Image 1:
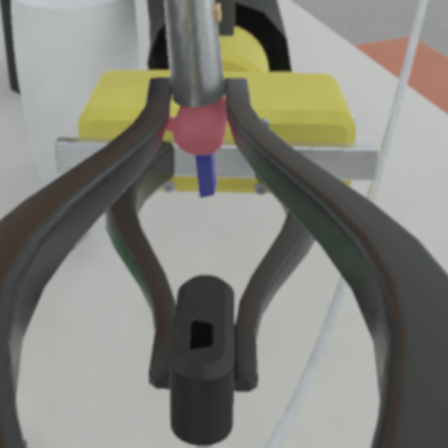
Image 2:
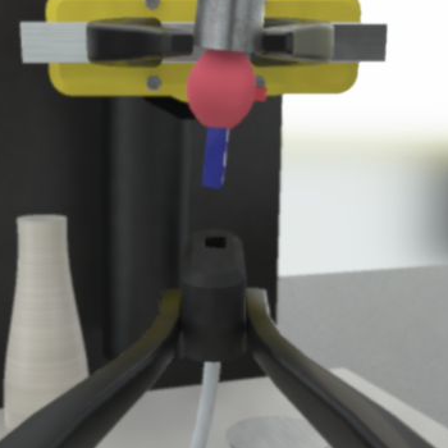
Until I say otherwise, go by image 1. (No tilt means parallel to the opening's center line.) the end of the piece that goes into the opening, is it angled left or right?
right
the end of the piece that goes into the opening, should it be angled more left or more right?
left
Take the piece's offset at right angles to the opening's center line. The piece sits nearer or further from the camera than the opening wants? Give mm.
Further, 28.6 mm.
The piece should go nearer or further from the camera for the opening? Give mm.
Nearer, 28.6 mm.
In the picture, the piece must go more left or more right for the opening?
More left
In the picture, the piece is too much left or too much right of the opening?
Too much right
